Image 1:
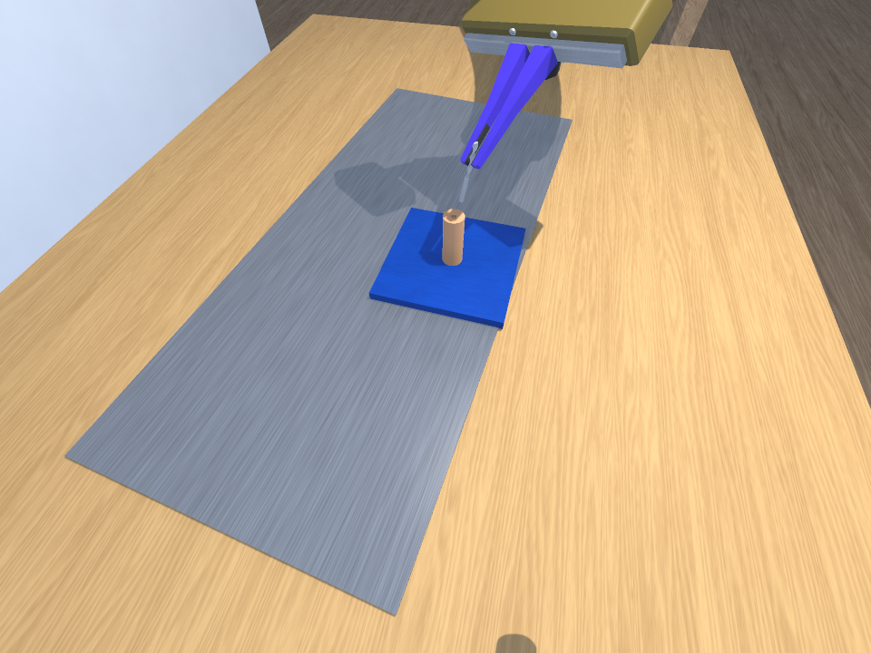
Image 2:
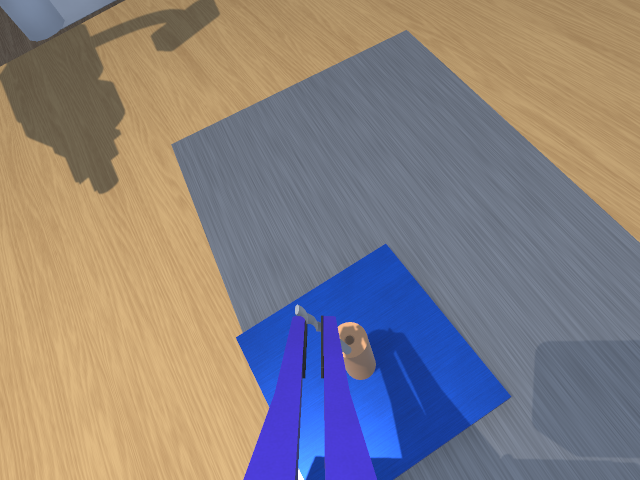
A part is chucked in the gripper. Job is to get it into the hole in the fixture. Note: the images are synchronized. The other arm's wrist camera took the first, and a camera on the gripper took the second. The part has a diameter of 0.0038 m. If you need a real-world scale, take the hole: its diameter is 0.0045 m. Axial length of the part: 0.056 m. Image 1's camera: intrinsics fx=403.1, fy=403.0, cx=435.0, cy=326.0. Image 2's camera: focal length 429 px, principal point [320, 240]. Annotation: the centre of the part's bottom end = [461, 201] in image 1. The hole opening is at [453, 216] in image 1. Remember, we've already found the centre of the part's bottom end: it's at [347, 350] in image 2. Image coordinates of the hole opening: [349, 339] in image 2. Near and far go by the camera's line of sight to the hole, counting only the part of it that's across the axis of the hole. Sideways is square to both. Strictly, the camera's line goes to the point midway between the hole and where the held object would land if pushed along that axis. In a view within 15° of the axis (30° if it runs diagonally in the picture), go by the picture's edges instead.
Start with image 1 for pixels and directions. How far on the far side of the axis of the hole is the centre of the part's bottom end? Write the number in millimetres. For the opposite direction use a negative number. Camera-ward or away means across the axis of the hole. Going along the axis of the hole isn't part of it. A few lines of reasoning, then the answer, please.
Image 1: bottom at [461, 201], hole at [453, 216]
Image 2: bottom at [347, 350], hole at [349, 339]
Let g be the gap along the axis, d the offset away from image 1's camera, and s the offset to the right in image 1
s ≈ 5.4 mm
In image 1 it looks 11.8 mm out along the axis: 0.77 g + 0.64 d - 0.01 s = 11.8
In image 2 it looks -4.2 mm out along the axis: 0.32 g - 0.89 d - 0.34 s = -4.2
Solving: g = 10.2 mm, d = 6.3 mm
=> 6.3
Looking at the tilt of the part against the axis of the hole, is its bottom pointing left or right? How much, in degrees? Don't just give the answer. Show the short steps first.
Bottom at [461, 201]
50 mm back along its center line: [474, 149]
If it were straight, that would be at [464, 142]
The difference has a component of 10.1 px right
At about 1.43 px/mm, that's 10.1 / 1.43 = 7.1 mm
Its rear end leans asin(7.1 / 50) = 8° that way, so its bottom points left
=> left, 8°
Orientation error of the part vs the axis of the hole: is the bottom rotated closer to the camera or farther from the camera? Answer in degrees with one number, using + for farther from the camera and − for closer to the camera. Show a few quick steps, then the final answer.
Bottom at [461, 201]
50 mm back along its center line: [474, 149]
If it were straight, that would be at [464, 142]
The difference has a component of 5.7 px closer to the camera
At about 0.8 px/mm, that's 5.7 / 0.8 = 7.1 mm
Its rear end leans asin(7.1 / 50) = 8° that way, so its bottom points farther from the camera
=> 8
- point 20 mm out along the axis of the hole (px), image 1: [454, 195]
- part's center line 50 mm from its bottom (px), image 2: [303, 314]
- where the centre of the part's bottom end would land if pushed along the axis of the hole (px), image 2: [350, 356]
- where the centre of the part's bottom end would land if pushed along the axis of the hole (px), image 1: [460, 211]
